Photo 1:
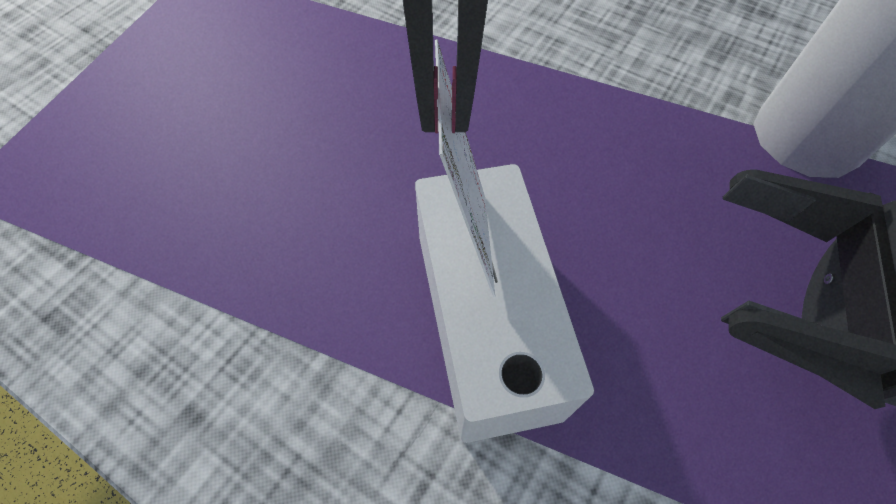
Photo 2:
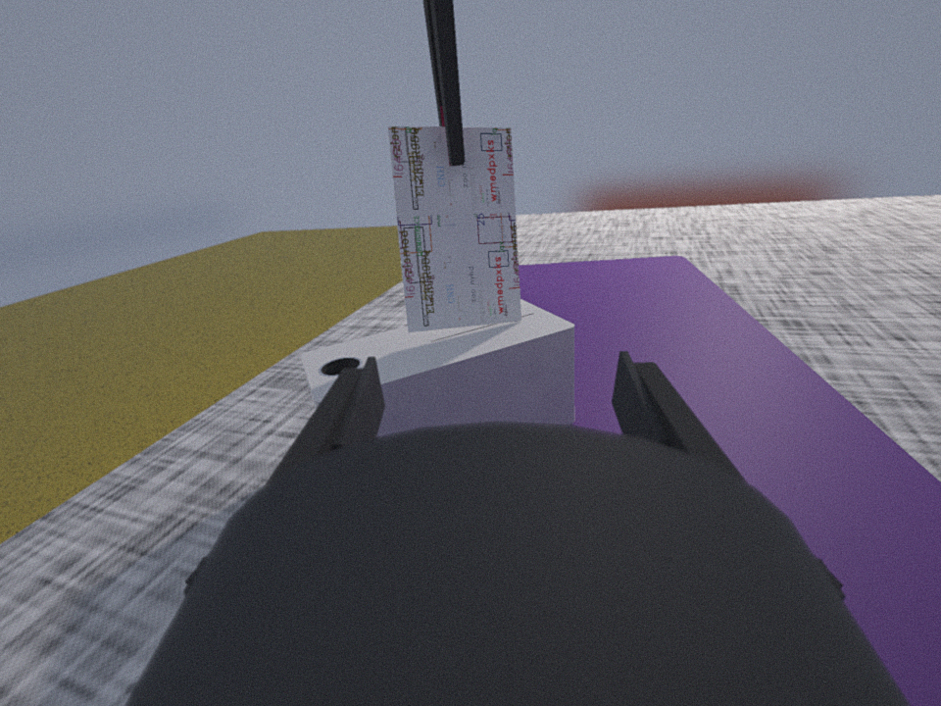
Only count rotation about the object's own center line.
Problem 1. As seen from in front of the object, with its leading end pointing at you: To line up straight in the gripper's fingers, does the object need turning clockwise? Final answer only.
no

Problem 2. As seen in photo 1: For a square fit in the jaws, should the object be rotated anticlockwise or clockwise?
clockwise

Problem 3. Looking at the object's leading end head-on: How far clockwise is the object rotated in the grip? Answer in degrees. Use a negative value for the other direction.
2

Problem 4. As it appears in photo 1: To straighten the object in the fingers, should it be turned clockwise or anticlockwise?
clockwise
